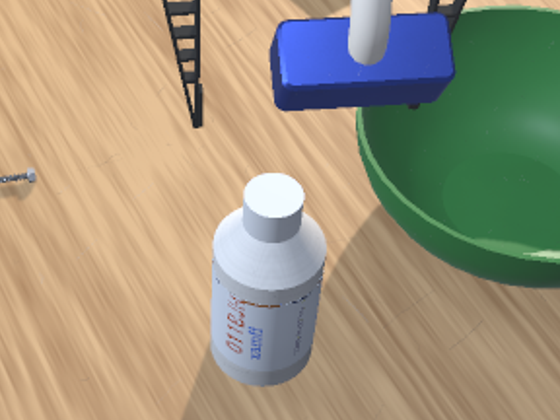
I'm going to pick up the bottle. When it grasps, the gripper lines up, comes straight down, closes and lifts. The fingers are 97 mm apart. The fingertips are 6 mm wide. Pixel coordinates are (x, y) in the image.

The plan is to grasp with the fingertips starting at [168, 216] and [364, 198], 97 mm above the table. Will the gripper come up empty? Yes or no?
Yes
